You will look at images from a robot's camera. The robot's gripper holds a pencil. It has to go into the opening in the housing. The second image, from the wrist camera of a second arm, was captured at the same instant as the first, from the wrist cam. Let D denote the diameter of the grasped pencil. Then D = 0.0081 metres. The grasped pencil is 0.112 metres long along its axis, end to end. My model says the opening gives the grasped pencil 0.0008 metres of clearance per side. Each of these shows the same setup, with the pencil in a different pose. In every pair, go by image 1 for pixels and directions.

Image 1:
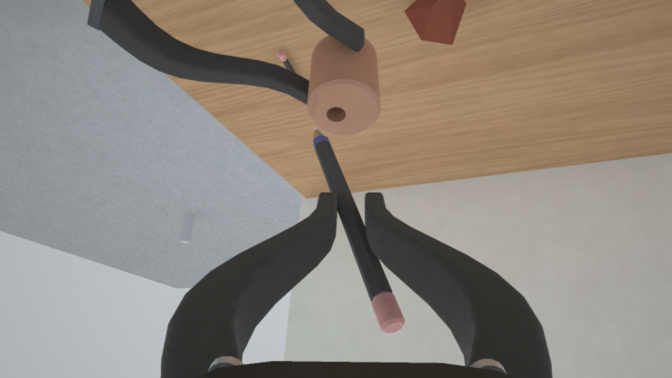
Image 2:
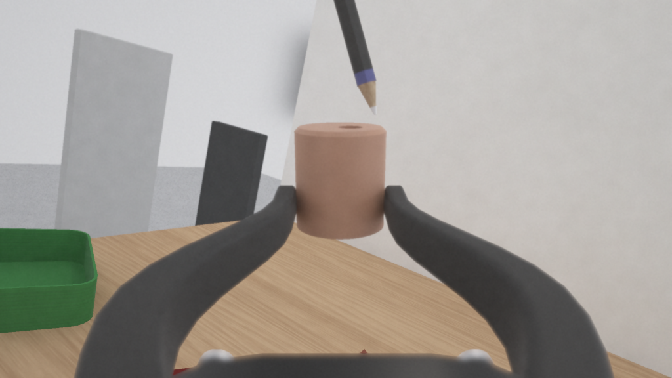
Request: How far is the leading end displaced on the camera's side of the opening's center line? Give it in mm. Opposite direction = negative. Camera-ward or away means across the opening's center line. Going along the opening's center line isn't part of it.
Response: -5

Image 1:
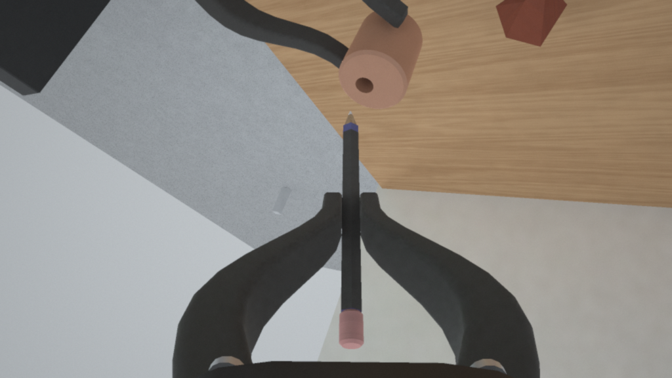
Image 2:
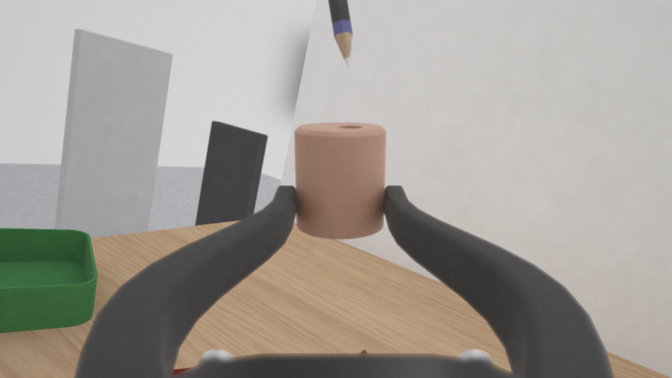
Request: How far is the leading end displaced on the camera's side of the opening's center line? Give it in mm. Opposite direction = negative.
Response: 1

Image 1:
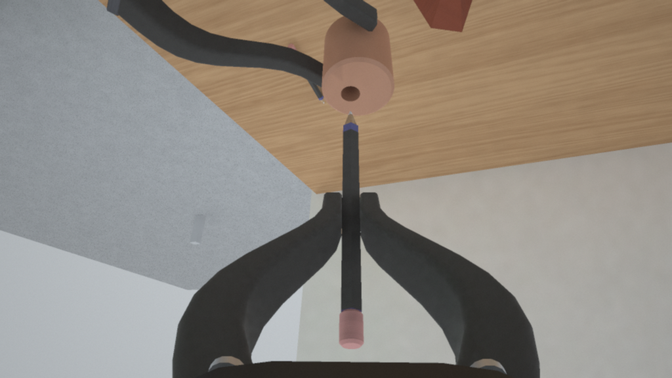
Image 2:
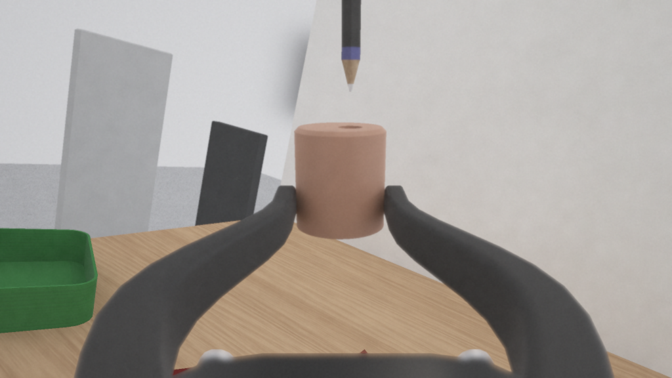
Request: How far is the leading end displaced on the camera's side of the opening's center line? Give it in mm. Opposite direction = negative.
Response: 0

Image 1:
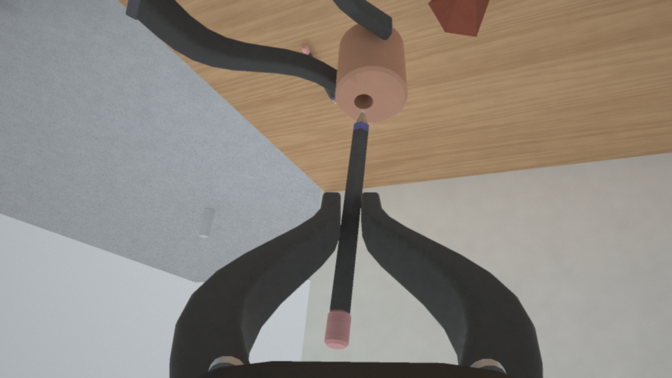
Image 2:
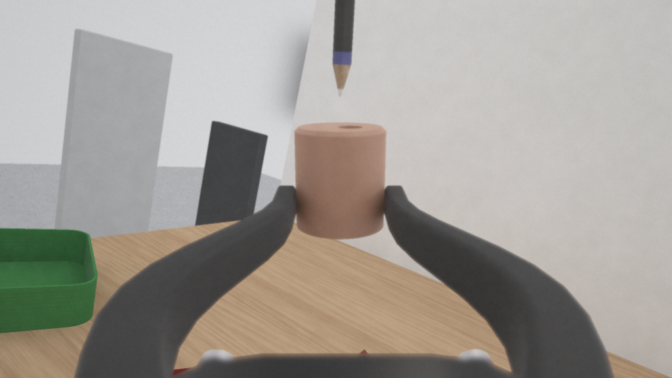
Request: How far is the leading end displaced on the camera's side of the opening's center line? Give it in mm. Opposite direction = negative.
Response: 5

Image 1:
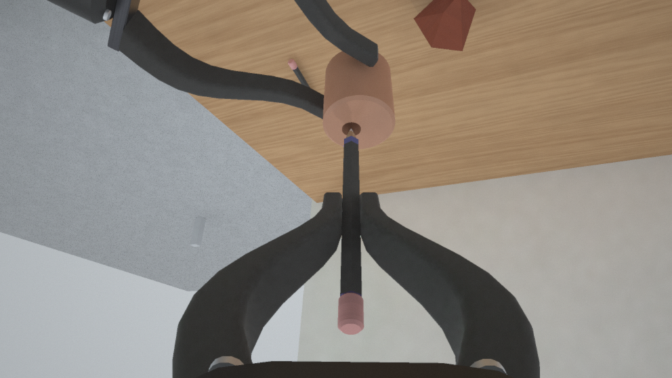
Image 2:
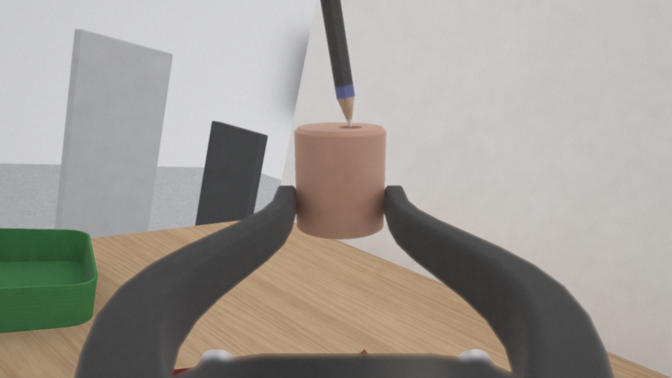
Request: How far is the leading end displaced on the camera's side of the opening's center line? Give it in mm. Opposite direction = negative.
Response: 0

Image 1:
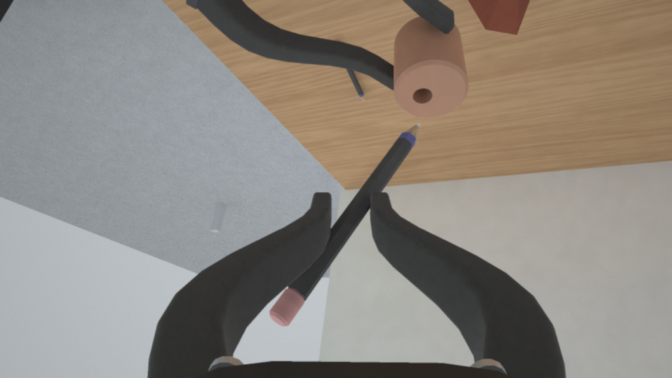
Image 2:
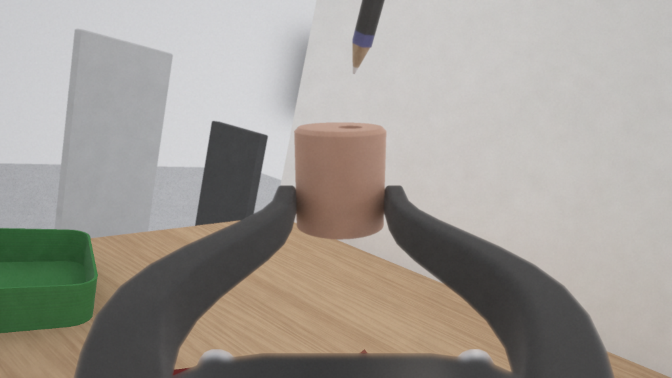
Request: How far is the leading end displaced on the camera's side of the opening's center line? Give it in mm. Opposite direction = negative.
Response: 1
